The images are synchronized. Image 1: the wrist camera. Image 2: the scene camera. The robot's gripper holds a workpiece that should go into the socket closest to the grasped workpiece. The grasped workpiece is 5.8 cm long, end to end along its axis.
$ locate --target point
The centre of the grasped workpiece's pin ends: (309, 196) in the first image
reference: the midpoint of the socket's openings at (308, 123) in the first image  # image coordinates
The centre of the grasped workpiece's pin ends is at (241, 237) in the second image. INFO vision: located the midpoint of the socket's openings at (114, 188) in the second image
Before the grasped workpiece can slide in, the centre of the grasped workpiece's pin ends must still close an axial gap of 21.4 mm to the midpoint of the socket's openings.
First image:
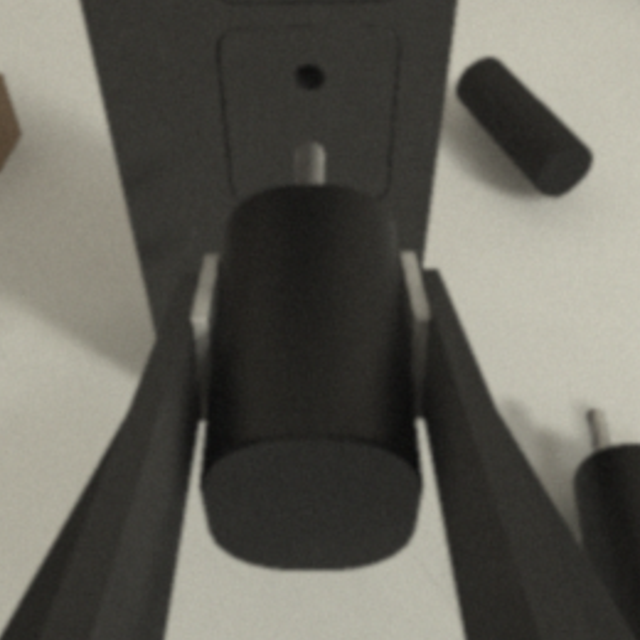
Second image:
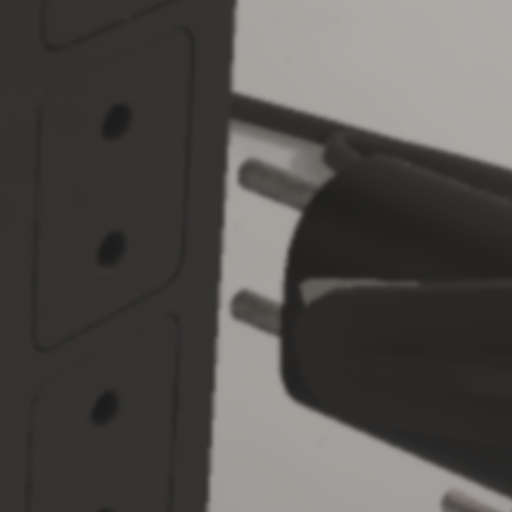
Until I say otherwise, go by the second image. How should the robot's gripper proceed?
It's lined up and straight, so guide it straight in.
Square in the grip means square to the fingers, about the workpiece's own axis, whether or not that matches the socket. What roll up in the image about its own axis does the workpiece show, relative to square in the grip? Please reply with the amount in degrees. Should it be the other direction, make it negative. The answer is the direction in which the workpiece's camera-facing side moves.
0
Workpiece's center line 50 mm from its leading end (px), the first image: (311, 457)
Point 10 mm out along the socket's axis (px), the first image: (309, 156)
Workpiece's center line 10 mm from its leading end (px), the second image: (303, 263)
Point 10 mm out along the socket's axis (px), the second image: (172, 212)
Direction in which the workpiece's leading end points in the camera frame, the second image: [-0.77, -0.26, 0.58]
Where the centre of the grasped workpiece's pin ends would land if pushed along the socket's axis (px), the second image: (114, 185)
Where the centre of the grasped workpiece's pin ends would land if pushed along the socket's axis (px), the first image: (308, 121)
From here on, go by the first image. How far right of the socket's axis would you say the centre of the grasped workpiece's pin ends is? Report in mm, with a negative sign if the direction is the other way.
0
